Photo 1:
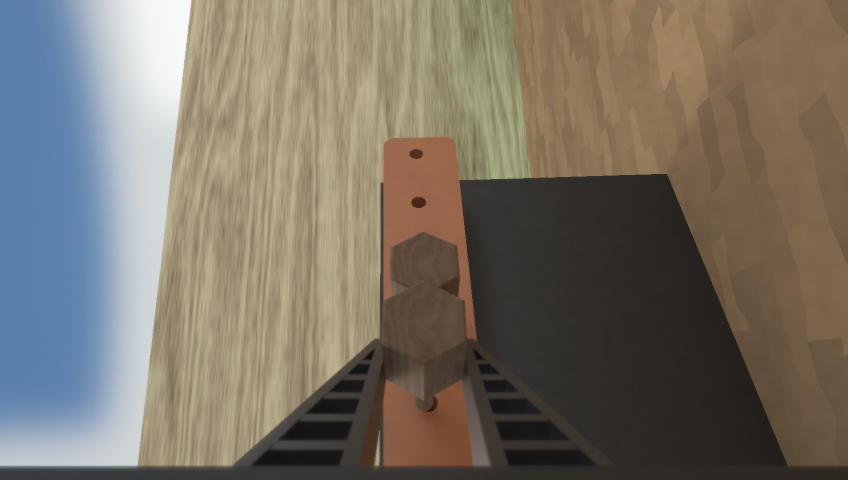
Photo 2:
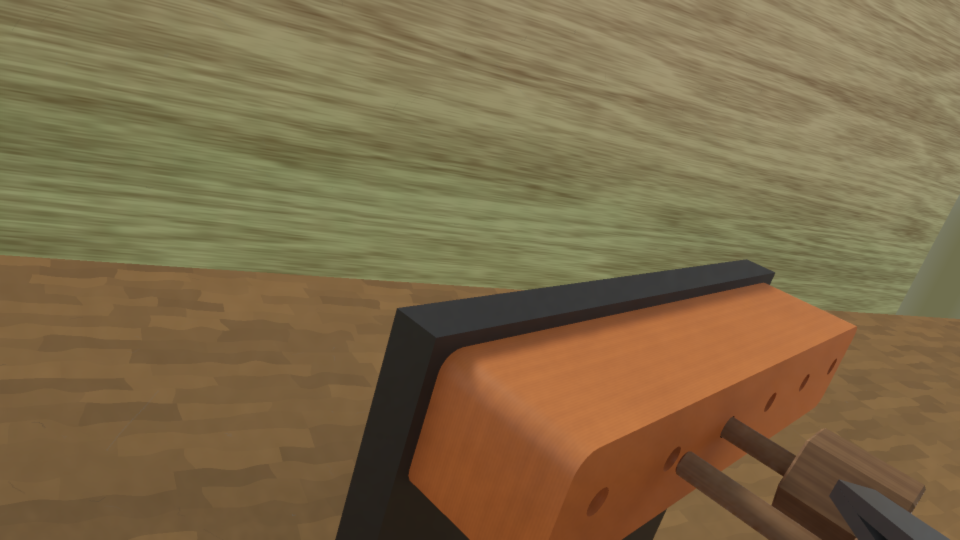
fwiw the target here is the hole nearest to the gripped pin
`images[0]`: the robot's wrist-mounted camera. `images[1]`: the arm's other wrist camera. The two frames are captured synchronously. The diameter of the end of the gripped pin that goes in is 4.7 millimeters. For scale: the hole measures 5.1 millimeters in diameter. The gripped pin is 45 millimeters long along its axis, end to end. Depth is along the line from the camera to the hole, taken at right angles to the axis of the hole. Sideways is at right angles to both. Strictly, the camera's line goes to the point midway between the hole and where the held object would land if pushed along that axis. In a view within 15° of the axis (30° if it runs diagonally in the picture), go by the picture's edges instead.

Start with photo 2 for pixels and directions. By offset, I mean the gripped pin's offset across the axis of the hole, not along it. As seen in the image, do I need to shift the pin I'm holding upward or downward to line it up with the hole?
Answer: downward
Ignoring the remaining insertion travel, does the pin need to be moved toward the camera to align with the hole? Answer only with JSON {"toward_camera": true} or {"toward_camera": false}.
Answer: {"toward_camera": false}
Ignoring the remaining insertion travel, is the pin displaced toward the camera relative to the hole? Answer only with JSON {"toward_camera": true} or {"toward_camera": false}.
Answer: {"toward_camera": true}
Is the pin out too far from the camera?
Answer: No
